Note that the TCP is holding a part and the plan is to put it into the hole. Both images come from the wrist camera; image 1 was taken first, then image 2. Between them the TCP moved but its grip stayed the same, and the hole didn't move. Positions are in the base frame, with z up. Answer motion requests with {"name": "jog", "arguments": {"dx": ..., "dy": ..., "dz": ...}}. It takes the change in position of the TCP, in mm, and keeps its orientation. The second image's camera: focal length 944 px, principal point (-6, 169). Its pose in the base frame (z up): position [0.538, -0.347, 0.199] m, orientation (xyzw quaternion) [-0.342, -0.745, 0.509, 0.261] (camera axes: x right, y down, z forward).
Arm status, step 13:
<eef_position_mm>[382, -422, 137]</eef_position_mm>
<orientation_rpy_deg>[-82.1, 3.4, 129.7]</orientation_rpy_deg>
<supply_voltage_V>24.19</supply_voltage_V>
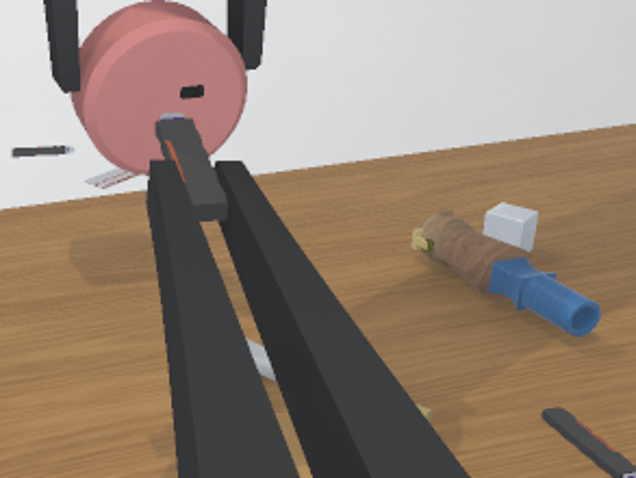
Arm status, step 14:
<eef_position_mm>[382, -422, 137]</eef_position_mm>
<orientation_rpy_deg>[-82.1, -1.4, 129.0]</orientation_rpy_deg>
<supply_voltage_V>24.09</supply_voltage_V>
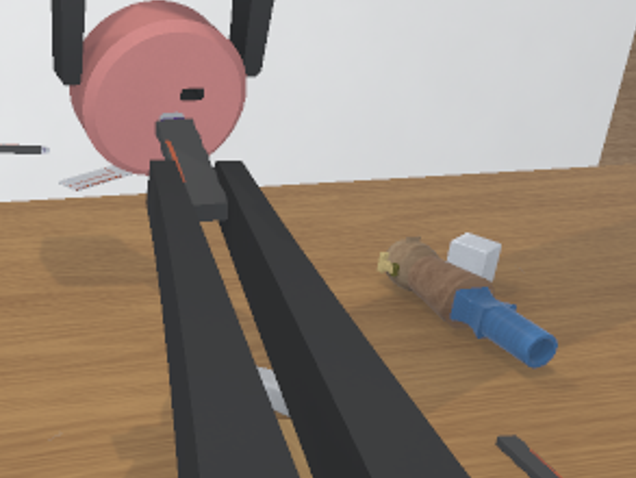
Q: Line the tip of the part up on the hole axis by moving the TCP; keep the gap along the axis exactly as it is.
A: {"name": "jog", "arguments": {"dx": -6, "dy": 6, "dz": 1}}
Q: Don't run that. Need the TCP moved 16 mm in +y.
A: {"name": "jog", "arguments": {"dx": 0, "dy": 16, "dz": 0}}
